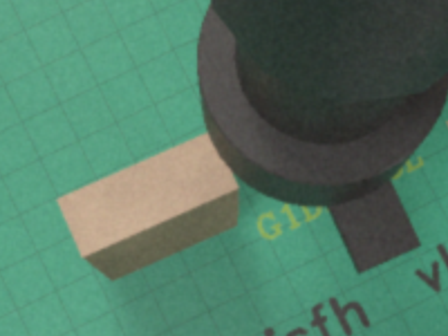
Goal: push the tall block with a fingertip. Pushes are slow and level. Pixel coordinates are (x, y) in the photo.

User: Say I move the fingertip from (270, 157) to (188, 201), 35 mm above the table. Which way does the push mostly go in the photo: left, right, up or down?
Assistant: left

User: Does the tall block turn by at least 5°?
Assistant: No.
